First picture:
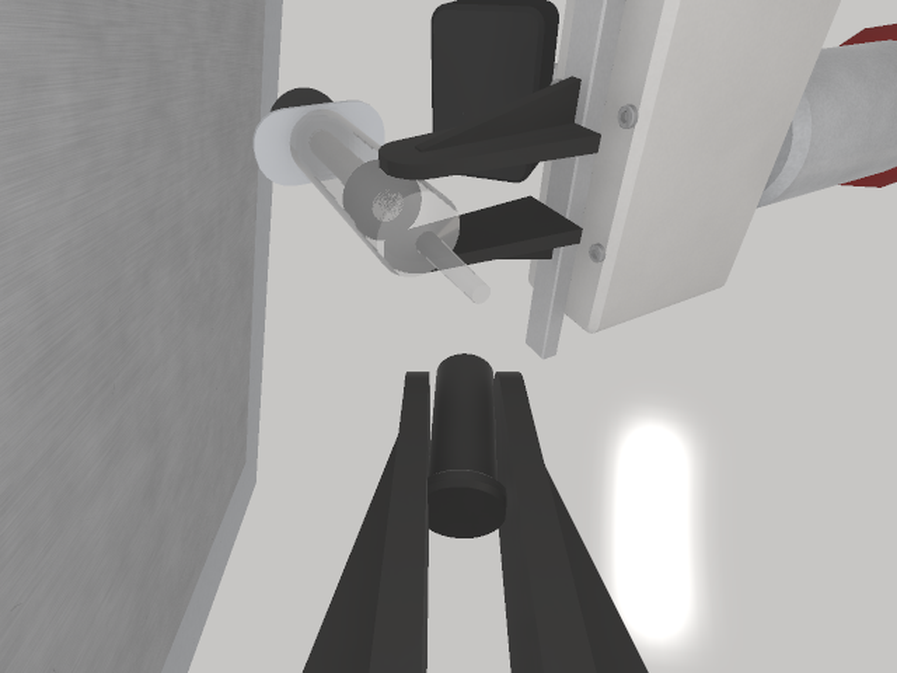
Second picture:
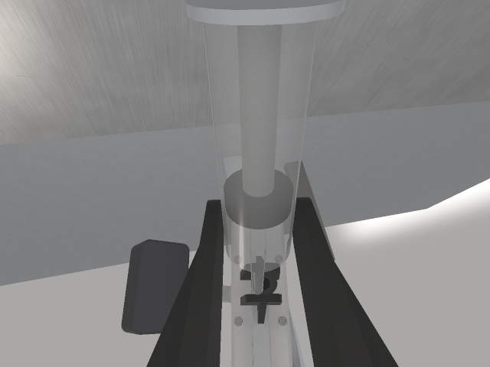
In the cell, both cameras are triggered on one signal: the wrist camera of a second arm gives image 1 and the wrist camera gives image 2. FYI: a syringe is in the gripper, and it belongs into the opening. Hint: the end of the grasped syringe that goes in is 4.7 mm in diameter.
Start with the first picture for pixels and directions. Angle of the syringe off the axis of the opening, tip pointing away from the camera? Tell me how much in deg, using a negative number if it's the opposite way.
1

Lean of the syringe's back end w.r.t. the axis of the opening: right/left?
Left

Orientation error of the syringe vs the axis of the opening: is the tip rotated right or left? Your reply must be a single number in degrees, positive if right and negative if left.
31

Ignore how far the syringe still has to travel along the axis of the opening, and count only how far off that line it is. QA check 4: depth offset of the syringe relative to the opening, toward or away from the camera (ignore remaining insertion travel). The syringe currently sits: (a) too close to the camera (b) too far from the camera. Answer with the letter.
a

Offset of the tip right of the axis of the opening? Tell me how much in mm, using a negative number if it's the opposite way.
2.6
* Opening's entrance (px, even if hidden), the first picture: (464, 375)
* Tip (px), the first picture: (481, 294)
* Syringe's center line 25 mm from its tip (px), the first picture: (417, 234)
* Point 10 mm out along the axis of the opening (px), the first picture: (465, 335)
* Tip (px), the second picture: (257, 289)
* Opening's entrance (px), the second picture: (266, 282)
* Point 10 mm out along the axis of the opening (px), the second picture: (267, 282)
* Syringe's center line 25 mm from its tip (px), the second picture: (257, 242)
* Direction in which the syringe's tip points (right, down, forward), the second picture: [0.03, 0.77, 0.64]
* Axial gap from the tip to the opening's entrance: 16.4 mm
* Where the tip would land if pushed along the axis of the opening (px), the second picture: (256, 289)
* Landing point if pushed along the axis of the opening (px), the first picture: (482, 355)
